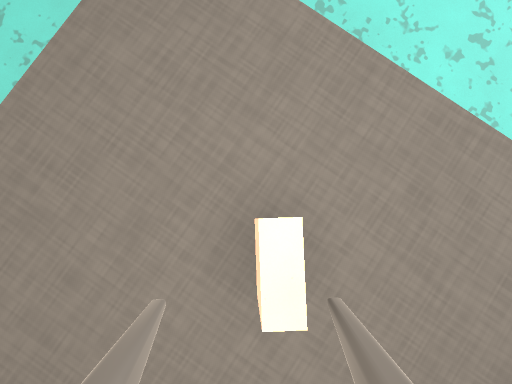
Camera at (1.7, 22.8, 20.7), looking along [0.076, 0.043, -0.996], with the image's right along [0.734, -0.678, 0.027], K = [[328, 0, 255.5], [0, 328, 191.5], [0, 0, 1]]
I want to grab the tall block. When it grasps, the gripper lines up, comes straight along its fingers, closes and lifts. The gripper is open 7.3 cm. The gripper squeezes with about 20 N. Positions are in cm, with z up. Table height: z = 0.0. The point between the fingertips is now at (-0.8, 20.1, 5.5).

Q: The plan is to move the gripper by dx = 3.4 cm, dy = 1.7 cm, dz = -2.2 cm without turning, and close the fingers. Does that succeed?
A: Yes.

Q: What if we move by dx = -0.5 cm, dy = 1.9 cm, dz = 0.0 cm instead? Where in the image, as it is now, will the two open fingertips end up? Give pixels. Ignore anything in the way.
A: (130, 280) and (291, 278)

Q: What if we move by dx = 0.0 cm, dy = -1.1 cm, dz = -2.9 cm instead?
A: (192, 303) and (327, 302)
